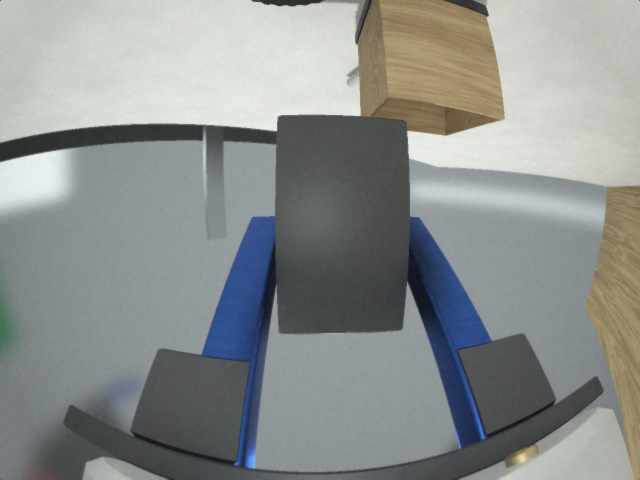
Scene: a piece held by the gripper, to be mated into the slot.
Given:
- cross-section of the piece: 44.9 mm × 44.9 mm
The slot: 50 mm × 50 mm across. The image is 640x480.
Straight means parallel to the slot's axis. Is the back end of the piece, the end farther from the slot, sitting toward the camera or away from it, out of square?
Toward the camera
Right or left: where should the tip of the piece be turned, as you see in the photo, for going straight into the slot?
right
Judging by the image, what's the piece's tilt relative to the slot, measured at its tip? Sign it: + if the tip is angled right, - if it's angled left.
-2°
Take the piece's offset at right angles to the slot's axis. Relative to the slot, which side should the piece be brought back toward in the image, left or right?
Right
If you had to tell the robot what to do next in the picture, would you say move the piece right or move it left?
I'd say move it right.
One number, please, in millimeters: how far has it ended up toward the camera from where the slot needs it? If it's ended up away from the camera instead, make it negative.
+12 mm
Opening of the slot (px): (425, 121)
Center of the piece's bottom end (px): (337, 134)
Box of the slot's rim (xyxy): [363, 98, 501, 135]
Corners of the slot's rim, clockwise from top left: (390, 98), (501, 119), (445, 135), (363, 127)
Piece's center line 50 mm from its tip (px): (337, 252)
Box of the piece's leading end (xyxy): [280, 115, 403, 150]
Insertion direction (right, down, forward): [0.00, -0.97, -0.23]
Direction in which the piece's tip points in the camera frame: [0.00, -1.00, -0.09]
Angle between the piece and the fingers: 61 degrees
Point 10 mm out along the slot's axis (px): (426, 141)
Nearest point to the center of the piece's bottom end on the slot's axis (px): (426, 141)
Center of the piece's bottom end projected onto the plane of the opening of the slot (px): (337, 113)
